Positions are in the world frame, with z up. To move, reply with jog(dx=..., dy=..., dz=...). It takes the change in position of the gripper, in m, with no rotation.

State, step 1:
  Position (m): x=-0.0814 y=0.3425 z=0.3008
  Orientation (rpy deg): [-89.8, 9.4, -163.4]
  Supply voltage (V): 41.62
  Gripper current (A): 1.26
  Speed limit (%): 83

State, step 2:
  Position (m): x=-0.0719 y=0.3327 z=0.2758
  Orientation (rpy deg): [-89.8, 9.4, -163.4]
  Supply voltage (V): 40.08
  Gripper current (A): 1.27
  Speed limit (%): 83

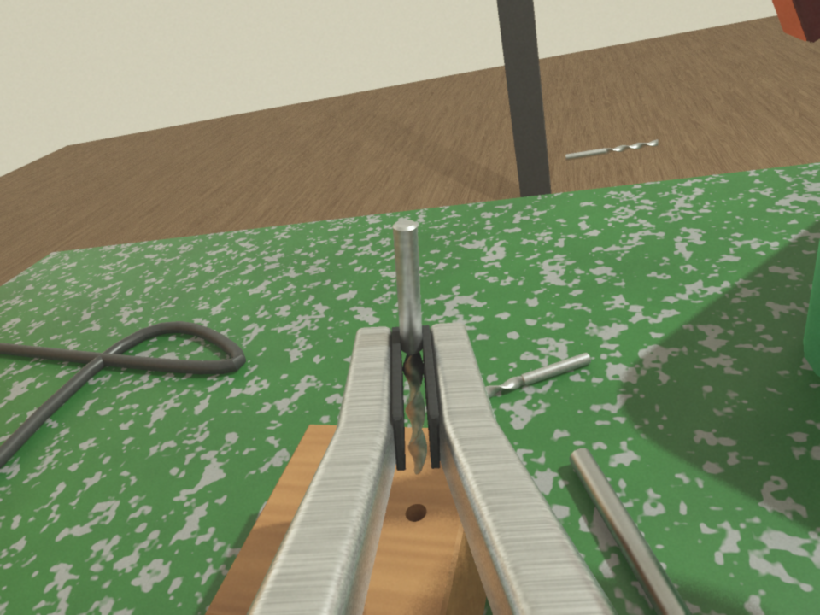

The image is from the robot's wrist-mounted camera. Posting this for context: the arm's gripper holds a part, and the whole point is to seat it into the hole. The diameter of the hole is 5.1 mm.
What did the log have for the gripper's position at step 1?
x=-0.0814 y=0.3425 z=0.3008
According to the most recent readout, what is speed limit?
83%
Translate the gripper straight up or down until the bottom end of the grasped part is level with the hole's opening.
jog(dx=0.0000, dy=0.0000, dz=-0.0116)
